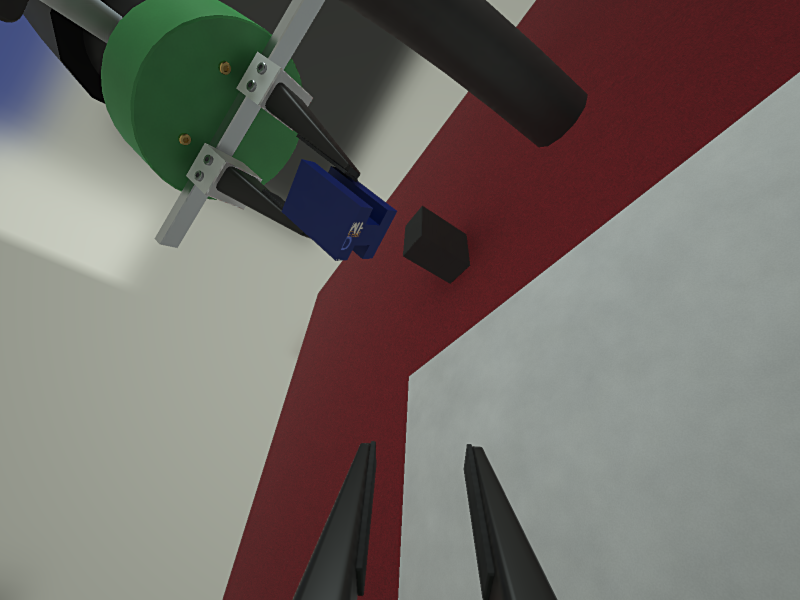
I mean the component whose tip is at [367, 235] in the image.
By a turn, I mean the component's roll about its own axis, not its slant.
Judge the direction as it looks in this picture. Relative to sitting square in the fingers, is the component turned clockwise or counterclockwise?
Counterclockwise
